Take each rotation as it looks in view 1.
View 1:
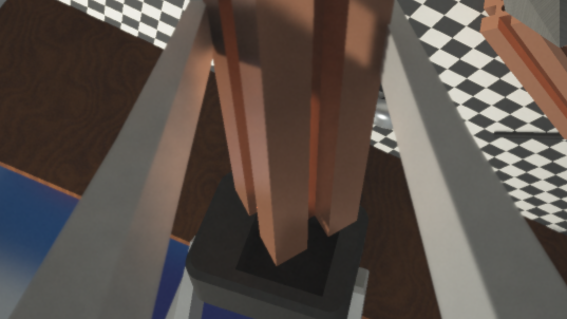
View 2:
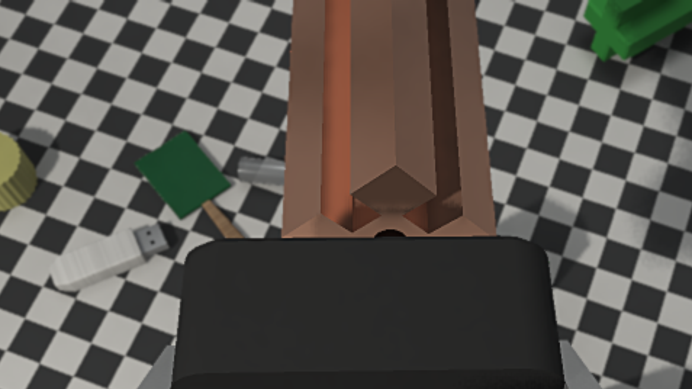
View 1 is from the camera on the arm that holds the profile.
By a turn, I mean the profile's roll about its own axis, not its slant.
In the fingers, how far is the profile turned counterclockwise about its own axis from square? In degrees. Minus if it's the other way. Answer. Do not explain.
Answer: 29
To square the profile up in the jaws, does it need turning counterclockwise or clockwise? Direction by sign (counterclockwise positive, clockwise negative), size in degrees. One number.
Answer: -29
